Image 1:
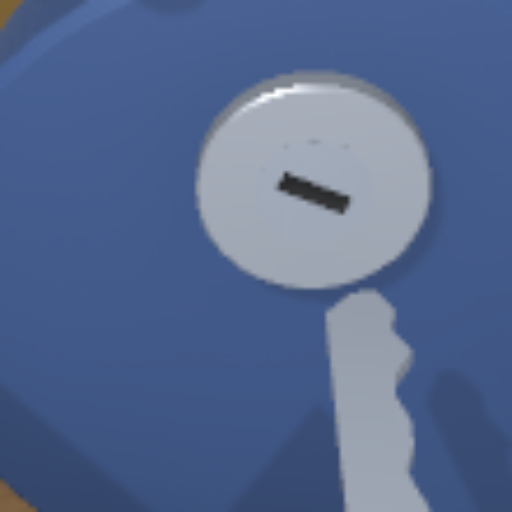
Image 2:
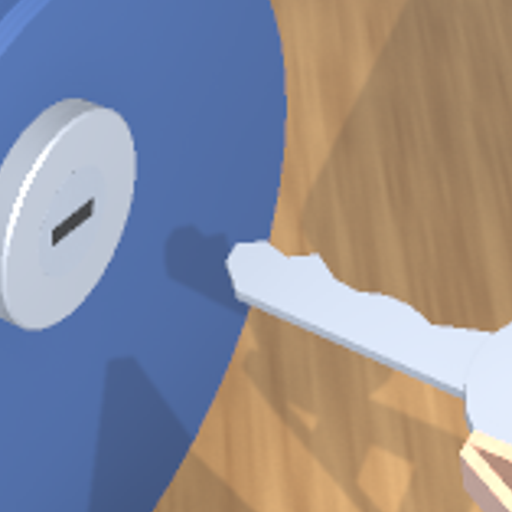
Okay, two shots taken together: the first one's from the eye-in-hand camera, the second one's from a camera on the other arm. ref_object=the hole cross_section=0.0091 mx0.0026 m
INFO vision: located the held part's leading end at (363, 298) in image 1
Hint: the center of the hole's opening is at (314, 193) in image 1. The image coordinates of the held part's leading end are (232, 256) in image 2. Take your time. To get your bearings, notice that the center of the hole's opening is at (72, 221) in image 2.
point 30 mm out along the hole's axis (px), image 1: (326, 342)
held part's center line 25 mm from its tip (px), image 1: (387, 477)
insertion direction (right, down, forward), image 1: [-0.05, -0.62, 0.78]
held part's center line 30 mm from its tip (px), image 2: (463, 357)
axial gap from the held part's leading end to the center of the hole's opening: 19.8 mm
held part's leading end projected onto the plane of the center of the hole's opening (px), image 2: (95, 202)
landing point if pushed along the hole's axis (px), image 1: (351, 206)

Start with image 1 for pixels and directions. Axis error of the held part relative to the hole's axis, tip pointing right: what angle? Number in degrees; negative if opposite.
-1

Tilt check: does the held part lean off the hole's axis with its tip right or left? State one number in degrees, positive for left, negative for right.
+1

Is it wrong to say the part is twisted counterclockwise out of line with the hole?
No

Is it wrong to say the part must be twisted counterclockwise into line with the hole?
Yes

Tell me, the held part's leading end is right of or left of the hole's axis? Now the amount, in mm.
right, 4.3 mm

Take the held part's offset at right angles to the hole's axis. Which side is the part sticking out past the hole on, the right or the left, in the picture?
right

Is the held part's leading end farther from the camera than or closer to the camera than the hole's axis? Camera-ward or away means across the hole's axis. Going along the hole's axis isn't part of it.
farther

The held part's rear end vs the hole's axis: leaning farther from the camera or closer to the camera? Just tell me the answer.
farther

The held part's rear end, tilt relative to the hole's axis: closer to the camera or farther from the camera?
farther
